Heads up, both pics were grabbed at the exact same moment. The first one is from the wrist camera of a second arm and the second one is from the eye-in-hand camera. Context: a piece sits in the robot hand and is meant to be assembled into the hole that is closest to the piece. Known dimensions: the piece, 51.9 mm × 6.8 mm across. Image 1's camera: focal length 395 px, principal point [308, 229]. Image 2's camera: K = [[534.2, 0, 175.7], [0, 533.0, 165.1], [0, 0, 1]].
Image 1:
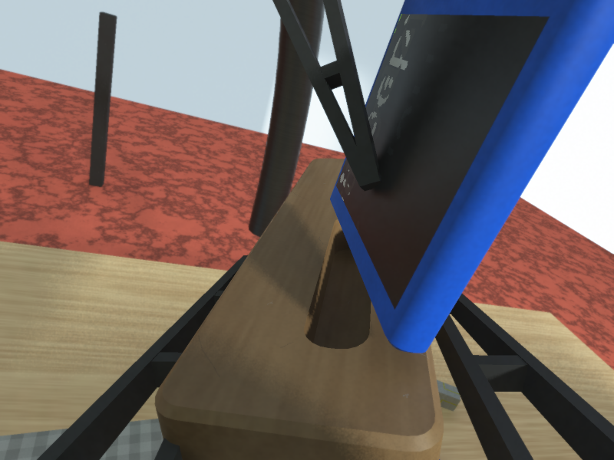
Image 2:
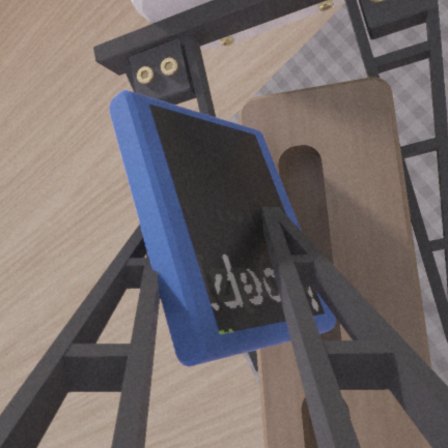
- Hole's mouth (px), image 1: [347, 263]
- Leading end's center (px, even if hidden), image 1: [364, 256]
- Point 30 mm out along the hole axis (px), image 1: [350, 124]
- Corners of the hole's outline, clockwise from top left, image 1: [336, 216], [375, 217], [368, 351], [299, 344]
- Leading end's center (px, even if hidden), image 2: [286, 224]
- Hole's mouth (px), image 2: [309, 255]
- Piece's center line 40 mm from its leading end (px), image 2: [178, 217]
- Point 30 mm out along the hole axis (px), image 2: [287, 252]
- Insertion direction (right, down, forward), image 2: [0.37, 0.18, 0.91]
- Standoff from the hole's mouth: 6 mm
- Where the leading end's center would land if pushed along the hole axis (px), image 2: [290, 226]
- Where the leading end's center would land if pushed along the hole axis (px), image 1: [363, 282]
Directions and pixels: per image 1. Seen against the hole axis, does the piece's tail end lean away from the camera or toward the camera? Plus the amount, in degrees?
Toward, 1°
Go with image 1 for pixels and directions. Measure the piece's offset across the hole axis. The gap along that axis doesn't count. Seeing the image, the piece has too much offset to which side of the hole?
The right
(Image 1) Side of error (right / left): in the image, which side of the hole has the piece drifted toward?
Right
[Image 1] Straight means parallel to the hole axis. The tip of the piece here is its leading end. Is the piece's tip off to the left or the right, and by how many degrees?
The left, 20°
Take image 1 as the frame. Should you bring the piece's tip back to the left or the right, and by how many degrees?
The right, 20°
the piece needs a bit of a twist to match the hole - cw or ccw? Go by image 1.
cw
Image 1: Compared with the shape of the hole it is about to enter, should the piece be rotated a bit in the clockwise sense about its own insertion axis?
Yes
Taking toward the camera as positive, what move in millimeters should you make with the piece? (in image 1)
-8 mm
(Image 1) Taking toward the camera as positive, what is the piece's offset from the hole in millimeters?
8 mm
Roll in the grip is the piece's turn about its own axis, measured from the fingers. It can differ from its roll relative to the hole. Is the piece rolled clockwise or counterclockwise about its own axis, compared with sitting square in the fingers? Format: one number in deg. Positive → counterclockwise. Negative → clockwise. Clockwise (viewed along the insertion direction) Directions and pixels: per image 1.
+20
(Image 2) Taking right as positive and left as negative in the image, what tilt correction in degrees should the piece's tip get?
-19°
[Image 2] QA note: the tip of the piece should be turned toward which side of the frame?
Left
